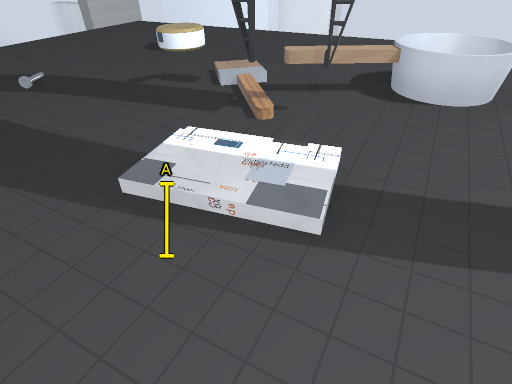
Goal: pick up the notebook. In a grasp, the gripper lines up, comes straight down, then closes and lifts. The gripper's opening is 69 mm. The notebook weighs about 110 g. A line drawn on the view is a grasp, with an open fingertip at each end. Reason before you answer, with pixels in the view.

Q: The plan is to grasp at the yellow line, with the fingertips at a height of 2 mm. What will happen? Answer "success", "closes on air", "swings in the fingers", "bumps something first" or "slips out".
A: Open fingertips: [166, 183] and [166, 255]
Way in: a finger hits the notebook at [158, 171].
Answer: bumps something first
